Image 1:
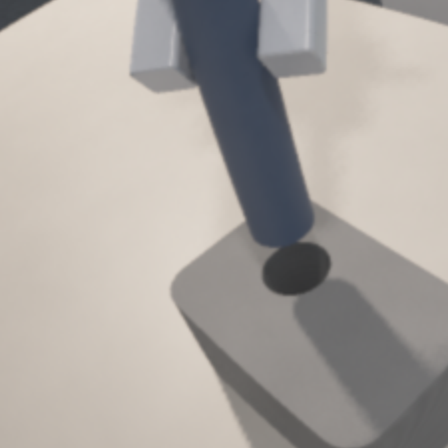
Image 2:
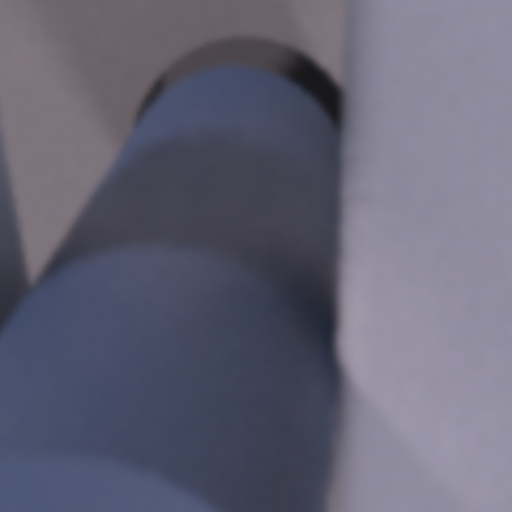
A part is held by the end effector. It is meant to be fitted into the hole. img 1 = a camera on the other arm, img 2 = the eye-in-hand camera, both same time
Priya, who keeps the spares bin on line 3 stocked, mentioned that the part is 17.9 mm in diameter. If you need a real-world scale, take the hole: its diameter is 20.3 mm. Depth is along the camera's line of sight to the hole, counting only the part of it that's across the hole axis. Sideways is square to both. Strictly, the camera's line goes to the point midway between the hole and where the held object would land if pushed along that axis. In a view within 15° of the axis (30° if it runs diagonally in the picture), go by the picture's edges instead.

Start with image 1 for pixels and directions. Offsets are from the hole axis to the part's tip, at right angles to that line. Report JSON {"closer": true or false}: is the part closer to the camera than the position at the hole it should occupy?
{"closer": false}
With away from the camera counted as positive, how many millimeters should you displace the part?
-1 mm
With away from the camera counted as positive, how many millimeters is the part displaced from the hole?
1 mm
